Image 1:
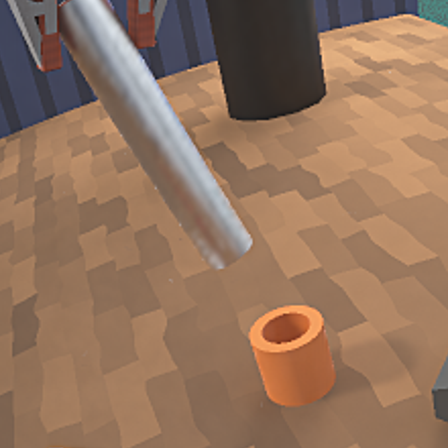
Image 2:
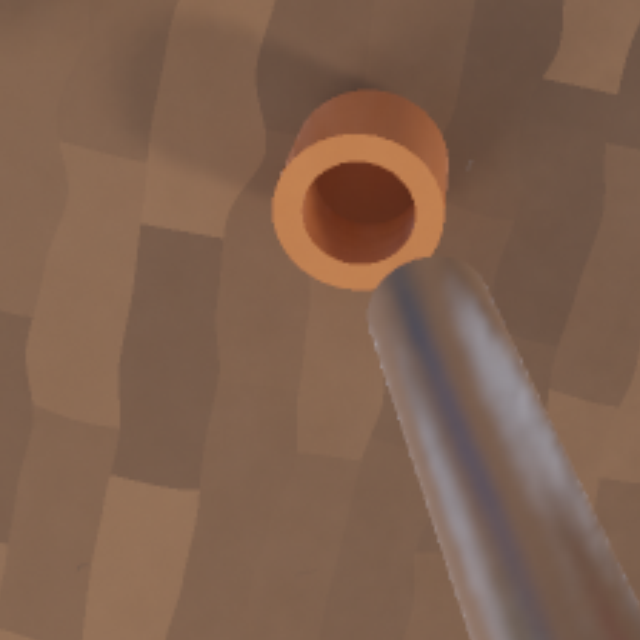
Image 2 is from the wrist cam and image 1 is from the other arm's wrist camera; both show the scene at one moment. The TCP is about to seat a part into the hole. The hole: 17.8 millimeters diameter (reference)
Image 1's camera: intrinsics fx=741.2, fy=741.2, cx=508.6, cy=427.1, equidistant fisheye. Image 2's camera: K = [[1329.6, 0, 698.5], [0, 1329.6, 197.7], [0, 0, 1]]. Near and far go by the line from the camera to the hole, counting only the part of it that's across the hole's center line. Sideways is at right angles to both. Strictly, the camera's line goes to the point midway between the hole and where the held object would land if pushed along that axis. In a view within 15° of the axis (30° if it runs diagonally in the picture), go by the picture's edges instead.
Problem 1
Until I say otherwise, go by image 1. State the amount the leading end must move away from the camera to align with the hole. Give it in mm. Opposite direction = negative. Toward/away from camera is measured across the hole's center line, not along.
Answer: 5.0
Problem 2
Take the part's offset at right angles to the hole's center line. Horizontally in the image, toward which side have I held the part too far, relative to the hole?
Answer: The left.
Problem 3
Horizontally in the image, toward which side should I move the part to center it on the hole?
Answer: The right.
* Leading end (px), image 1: (230, 252)
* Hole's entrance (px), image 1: (285, 327)
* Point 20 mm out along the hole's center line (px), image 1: (273, 280)
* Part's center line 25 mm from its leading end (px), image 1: (190, 190)
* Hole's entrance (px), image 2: (359, 213)
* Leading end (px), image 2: (428, 308)
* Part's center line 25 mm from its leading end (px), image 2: (472, 417)
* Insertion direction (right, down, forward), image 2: [-0.15, -0.35, 0.93]
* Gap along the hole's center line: 37.8 mm
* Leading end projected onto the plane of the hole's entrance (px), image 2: (437, 209)
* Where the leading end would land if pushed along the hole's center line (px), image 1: (257, 345)
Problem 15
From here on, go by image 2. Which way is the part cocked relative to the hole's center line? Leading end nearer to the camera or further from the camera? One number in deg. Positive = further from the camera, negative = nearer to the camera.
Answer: -5
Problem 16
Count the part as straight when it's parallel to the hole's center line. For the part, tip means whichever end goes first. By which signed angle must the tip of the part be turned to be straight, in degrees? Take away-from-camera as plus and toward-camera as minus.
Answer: +5°
